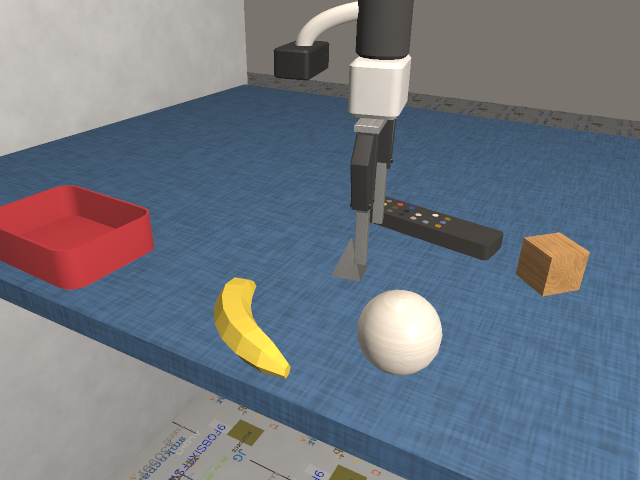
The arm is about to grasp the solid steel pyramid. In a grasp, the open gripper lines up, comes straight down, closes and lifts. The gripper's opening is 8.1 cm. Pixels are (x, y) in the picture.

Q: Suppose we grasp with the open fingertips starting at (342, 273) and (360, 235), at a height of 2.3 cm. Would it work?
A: Yes.
